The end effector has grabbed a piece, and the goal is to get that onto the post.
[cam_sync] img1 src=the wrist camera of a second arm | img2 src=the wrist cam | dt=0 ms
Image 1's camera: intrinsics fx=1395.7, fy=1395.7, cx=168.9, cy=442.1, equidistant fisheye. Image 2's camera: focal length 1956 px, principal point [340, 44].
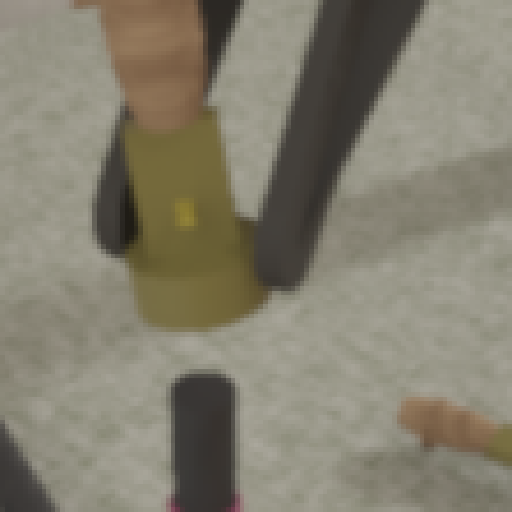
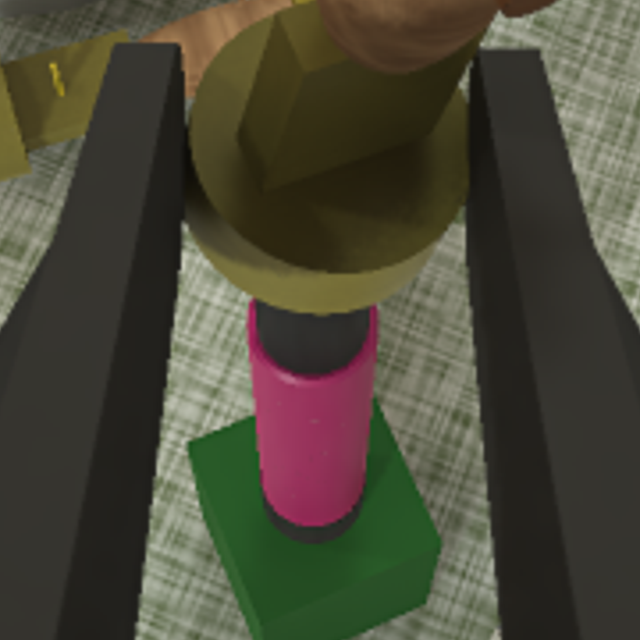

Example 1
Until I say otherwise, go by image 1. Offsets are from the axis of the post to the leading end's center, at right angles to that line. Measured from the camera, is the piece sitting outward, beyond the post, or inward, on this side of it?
Outward
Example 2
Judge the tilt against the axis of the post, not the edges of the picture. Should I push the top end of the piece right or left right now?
Right
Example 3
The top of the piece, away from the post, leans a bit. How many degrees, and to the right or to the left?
9° to the left
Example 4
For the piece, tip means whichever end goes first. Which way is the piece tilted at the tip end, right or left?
Right
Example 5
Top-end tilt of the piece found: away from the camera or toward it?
The top end is tilted 3° away from the camera.
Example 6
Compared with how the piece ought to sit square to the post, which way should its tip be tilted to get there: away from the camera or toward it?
Away from the camera
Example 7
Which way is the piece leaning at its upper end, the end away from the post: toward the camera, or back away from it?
Back away from it
